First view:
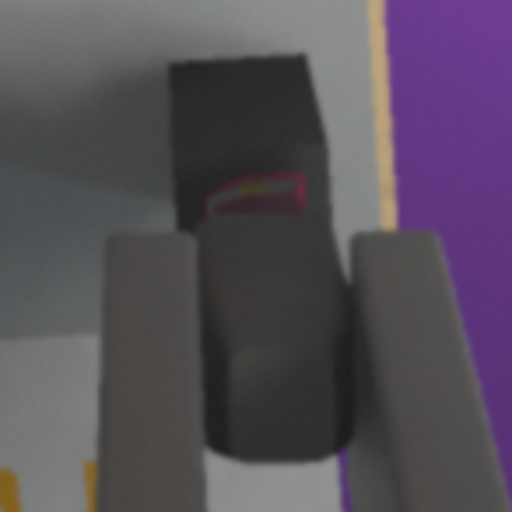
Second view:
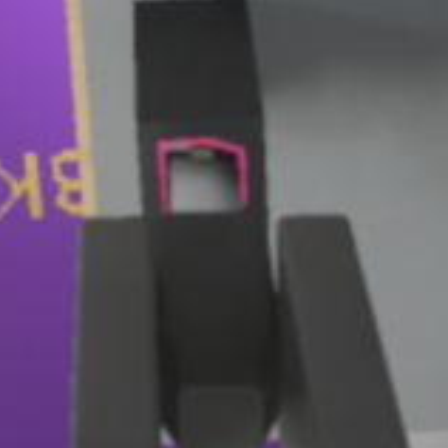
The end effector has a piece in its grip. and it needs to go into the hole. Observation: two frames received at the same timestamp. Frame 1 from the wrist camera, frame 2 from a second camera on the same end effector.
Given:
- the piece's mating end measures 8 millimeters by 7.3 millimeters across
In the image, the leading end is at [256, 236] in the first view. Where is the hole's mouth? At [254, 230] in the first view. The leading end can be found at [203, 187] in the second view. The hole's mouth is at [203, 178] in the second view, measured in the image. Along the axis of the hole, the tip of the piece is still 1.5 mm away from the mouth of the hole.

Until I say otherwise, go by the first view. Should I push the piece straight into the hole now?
Not yet. Roll the piece 3° counterclockwise, as seen from its rear end. Then push it straight in.
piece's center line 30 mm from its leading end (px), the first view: [278, 385]
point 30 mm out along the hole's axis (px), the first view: [274, 386]
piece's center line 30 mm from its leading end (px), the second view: [218, 393]
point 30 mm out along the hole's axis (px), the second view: [220, 374]
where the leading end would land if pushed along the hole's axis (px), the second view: [203, 178]
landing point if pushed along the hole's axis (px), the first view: [255, 230]

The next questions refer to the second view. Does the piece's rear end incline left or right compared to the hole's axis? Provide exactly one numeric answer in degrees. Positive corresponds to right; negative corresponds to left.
0

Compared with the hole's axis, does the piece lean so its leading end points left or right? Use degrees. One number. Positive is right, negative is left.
0
